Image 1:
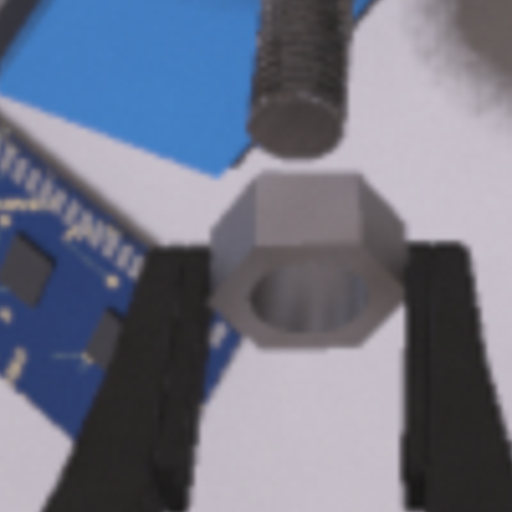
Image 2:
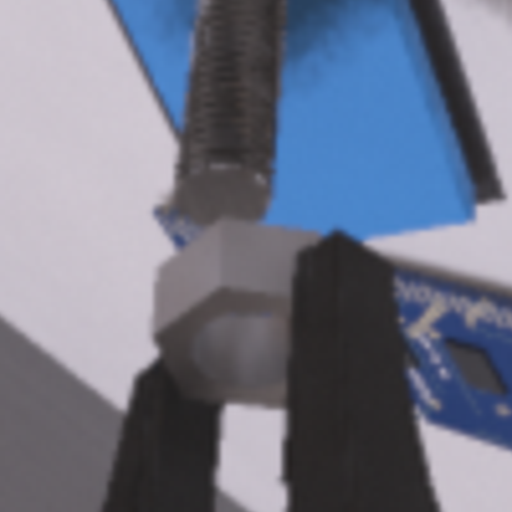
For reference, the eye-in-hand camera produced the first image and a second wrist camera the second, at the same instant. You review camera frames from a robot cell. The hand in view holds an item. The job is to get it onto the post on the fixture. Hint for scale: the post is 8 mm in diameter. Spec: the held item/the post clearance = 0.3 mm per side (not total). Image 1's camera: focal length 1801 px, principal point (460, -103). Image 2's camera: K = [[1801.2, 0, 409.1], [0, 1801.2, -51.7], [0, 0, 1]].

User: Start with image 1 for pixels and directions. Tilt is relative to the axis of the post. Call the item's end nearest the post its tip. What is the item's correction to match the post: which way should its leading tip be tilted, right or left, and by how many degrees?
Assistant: Right, 4 degrees
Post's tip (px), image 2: (222, 201)
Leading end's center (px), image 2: (253, 278)
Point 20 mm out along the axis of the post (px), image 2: (199, 422)
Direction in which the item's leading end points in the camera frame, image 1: [-0.07, -0.67, 0.74]

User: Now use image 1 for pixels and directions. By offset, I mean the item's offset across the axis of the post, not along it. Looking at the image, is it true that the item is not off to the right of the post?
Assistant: No

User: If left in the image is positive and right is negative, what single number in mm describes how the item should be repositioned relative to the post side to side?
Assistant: +2 mm
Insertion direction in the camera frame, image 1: [0.00, -0.66, 0.75]
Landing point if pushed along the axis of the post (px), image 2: (259, 209)
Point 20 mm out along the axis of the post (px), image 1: (275, 352)
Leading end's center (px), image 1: (309, 223)
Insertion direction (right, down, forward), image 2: [0.00, -0.66, 0.75]

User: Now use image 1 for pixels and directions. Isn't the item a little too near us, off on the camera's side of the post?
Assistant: No
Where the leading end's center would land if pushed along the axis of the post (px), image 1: (314, 154)
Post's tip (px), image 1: (295, 131)
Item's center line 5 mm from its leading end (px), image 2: (252, 331)
